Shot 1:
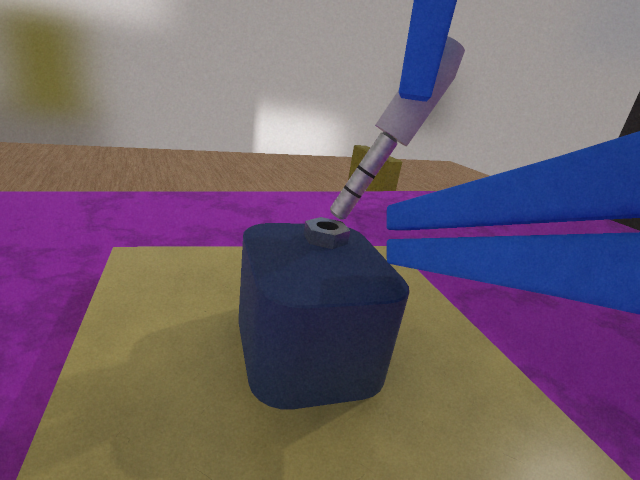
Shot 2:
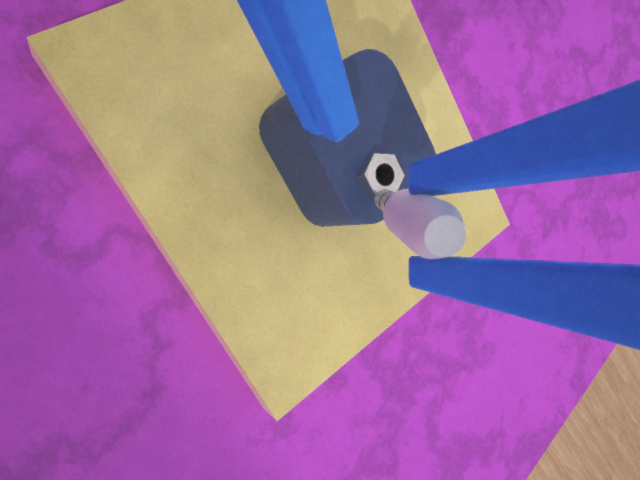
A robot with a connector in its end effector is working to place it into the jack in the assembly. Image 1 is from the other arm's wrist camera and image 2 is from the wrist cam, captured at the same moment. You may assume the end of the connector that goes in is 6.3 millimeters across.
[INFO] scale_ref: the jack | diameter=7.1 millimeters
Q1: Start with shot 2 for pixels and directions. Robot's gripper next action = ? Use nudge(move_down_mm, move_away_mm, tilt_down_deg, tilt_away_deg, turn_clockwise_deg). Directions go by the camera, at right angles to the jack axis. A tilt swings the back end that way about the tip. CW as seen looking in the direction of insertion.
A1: nudge(-7.3, 2.4, -7, 25, 0)
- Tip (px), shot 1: (336, 215)
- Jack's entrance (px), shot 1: (327, 225)
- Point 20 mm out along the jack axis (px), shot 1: (337, 162)
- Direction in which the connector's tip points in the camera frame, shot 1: [-0.54, 0.79, 0.28]
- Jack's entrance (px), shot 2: (384, 174)
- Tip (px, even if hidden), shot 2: (384, 199)
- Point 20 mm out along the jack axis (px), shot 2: (427, 165)
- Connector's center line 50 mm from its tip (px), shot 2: (430, 227)
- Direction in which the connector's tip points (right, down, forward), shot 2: [-0.05, -0.20, 0.98]
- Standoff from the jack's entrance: 1.1 mm
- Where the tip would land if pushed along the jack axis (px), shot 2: (382, 199)
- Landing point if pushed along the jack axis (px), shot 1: (335, 218)
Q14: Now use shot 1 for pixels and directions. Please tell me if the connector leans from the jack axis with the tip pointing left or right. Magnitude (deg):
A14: Left, 25 degrees
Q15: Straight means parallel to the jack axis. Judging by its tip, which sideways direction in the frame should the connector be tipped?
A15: Right
